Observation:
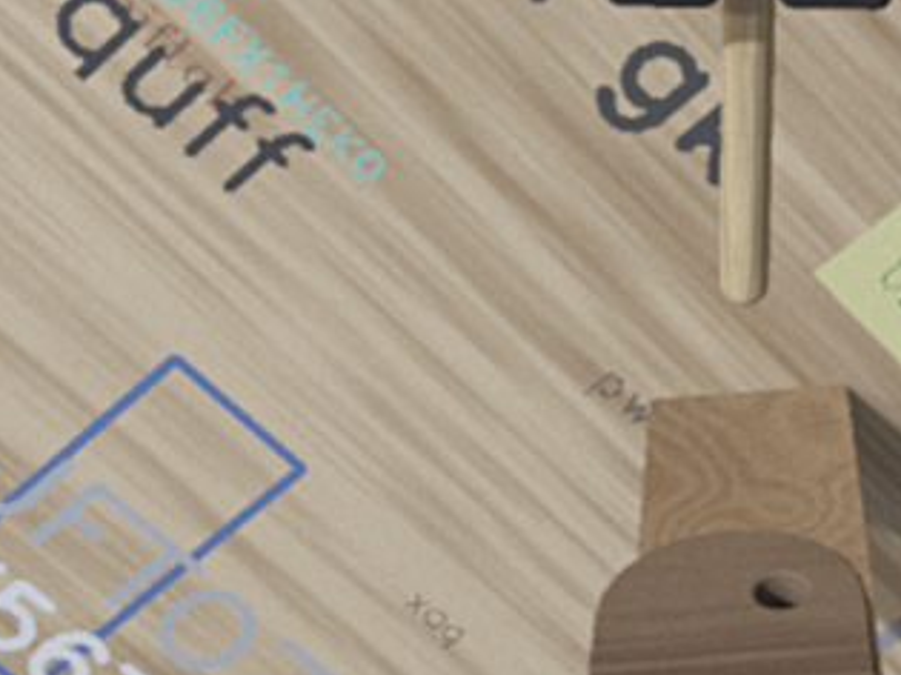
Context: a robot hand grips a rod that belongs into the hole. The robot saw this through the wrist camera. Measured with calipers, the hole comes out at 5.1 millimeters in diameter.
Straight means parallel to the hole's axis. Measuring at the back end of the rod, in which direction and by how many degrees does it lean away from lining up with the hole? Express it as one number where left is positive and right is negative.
-5°
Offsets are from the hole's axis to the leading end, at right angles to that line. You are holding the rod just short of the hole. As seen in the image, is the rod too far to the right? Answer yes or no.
No
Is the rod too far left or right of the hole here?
left
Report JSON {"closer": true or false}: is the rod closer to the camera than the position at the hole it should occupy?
{"closer": true}
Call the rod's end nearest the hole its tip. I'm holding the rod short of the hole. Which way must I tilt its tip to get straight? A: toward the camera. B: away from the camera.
A
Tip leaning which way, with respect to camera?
Away from the camera.
